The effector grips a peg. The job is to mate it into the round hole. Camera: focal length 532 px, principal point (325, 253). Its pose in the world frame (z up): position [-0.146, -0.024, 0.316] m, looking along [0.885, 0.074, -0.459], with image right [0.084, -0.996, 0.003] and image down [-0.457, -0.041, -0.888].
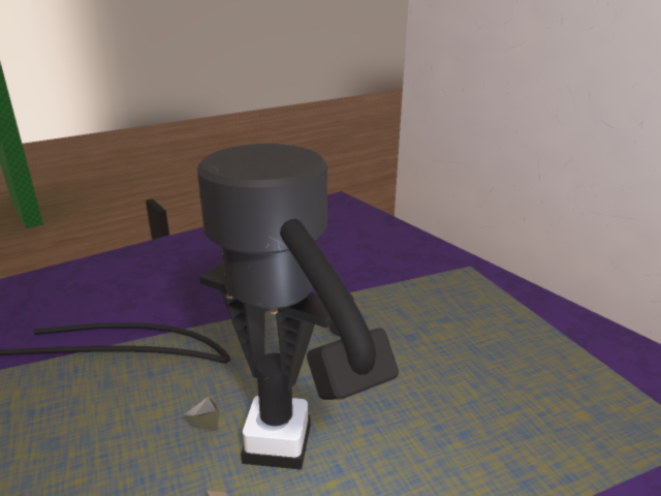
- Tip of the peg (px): (276, 413)
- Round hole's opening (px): (272, 418)
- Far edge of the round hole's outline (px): (272, 406)
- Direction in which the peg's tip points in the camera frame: [0.00, 0.89, 0.46]
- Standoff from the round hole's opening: 1.4 mm
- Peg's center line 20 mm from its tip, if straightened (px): (275, 393)
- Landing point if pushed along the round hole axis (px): (276, 415)
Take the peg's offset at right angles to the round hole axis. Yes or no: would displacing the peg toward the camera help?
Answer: Yes
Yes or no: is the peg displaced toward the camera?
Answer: No
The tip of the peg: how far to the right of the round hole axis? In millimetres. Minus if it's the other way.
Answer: 2.7
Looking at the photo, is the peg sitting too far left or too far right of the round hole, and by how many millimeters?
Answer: Too far right, 2.7 mm
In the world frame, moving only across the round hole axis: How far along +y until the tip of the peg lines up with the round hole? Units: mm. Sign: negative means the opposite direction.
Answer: 2.0
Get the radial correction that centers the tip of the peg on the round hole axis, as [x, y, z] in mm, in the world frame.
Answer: [-3.4, 2.0, 0.0]
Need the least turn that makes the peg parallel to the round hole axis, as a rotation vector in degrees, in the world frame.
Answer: [0, 0, 0]
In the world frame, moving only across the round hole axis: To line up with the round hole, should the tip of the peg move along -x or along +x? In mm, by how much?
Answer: 3.4 mm -x
